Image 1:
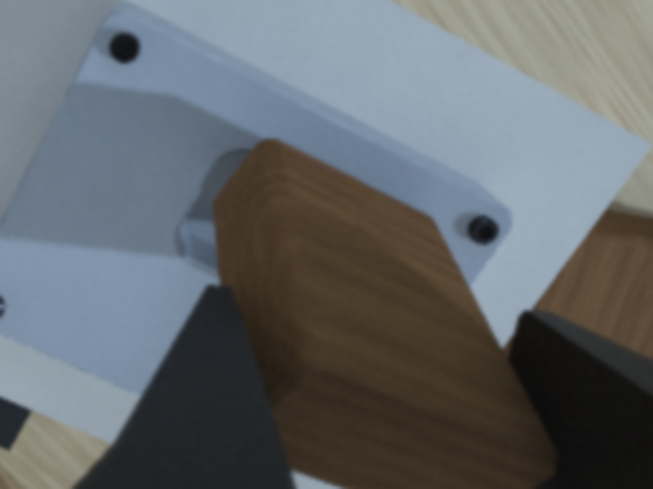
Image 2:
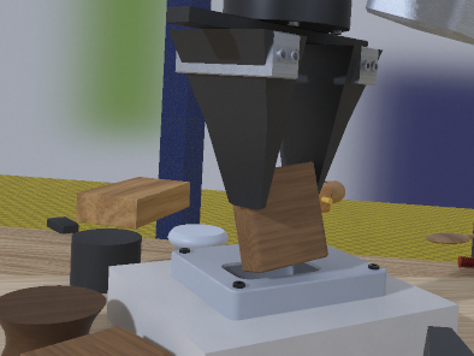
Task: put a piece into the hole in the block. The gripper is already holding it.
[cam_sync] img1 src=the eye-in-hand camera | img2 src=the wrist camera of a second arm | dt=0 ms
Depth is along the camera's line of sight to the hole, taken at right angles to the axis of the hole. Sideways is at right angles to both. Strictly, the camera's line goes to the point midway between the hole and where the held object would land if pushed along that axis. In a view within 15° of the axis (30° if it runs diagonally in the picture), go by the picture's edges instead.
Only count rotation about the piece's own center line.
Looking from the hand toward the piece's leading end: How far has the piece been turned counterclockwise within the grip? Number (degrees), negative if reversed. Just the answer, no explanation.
-25
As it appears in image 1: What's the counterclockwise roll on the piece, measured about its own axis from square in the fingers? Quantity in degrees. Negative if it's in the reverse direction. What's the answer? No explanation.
-25
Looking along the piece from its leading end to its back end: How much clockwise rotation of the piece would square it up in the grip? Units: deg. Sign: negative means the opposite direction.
25
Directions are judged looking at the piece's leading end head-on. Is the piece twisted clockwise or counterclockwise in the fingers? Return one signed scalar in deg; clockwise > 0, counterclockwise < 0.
-25
